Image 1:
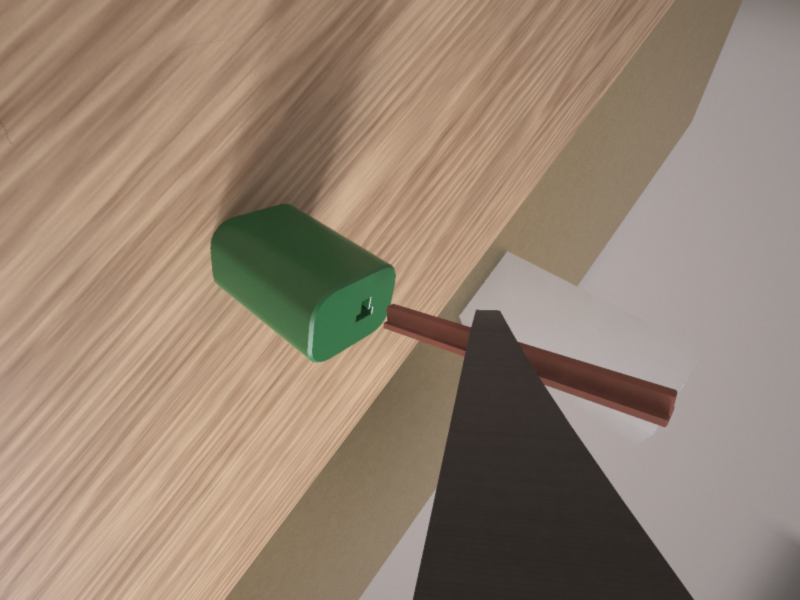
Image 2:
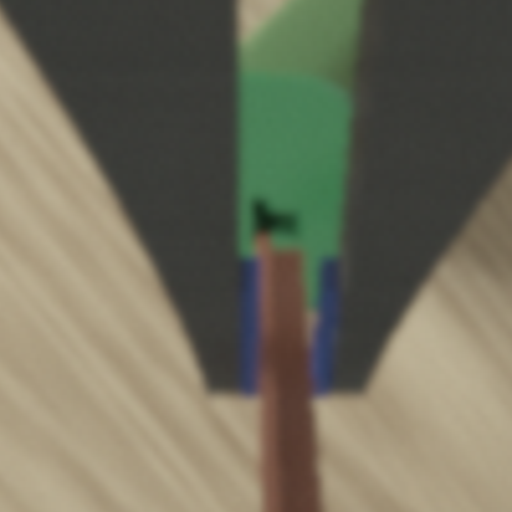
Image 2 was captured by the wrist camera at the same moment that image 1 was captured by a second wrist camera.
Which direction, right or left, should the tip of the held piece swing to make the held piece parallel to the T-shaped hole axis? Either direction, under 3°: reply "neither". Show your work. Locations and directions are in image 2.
Tip at [279, 255]
50 mm back along its center line: [287, 420]
If it were straight, that would be at [172, 414]
The difference has a component of 111.2 px right
At about 7.57 px/mm, that's 111.2 / 7.57 = 14.7 mm
Its back end leans asin(14.7 / 50) = 17° that way, so its tip points left
Answer: Right
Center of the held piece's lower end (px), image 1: [389, 314]
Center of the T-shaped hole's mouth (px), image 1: [365, 309]
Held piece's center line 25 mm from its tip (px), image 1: [452, 334]
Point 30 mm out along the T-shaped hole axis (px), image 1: [433, 355]
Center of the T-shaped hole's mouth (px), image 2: [276, 224]
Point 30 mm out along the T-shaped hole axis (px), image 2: [218, 305]
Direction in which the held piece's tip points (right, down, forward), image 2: [0.00, -0.50, 0.87]
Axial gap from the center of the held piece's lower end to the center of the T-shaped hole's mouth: 9.8 mm
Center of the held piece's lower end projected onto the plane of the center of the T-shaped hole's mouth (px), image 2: [296, 230]
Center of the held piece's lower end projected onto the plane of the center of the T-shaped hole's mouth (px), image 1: [368, 300]
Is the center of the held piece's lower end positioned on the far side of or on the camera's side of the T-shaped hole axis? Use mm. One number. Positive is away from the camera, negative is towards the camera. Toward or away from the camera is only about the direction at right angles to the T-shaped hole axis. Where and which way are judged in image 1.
-1.8
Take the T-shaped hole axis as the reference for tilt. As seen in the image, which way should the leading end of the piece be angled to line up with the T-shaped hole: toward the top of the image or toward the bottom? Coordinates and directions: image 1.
top
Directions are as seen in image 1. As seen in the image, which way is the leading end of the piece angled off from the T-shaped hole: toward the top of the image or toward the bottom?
bottom
